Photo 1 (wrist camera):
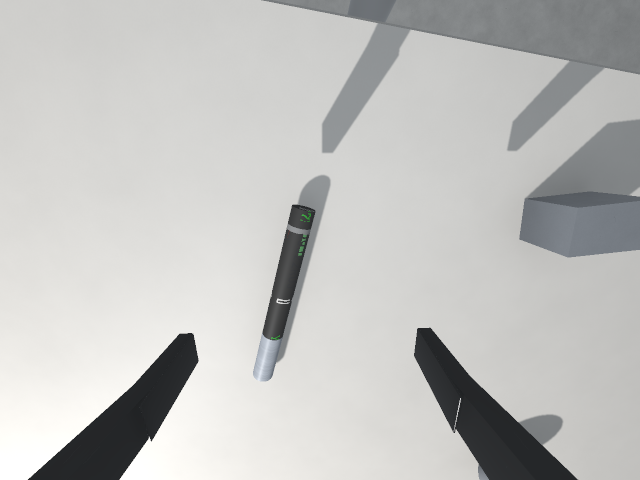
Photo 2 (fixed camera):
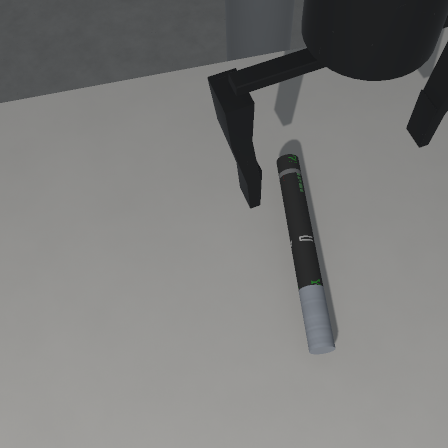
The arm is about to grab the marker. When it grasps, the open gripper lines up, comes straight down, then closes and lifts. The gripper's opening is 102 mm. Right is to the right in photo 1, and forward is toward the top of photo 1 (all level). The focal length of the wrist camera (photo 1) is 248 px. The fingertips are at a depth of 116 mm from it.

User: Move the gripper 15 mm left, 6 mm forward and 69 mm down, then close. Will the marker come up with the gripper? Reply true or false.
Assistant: true

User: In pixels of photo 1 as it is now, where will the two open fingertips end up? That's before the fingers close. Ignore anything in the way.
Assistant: (217, 272) and (358, 270)
